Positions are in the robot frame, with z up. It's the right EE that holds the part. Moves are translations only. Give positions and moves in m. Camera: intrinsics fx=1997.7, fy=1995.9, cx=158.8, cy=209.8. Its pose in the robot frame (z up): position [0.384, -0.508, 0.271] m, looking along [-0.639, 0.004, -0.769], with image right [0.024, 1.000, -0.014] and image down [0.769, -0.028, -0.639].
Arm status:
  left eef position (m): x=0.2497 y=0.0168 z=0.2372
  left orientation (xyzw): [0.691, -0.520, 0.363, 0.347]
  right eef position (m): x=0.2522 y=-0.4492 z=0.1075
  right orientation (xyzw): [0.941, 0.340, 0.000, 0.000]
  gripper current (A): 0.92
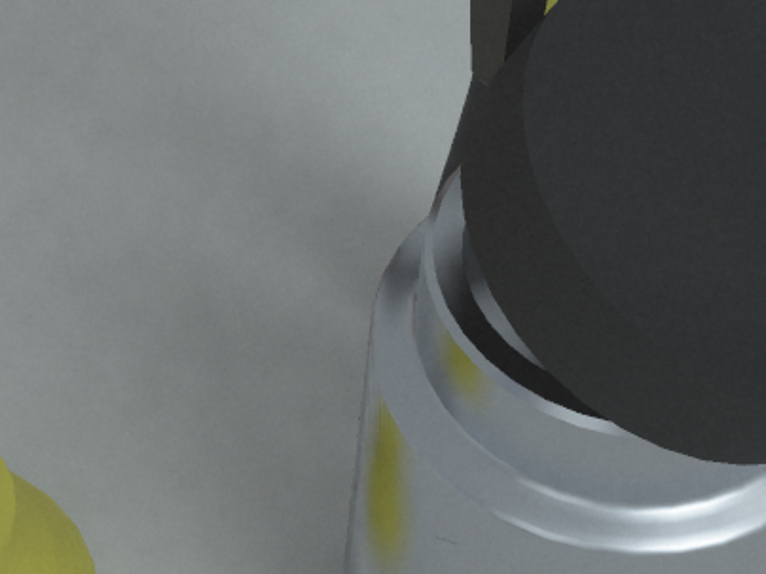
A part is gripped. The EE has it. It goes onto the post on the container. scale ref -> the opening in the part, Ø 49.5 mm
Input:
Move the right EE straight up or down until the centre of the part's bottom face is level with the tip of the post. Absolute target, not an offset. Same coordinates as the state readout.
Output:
x=0.2522 y=-0.4492 z=0.0963
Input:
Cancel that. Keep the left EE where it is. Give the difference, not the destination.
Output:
x=0.0000 y=0.0000 z=0.0000
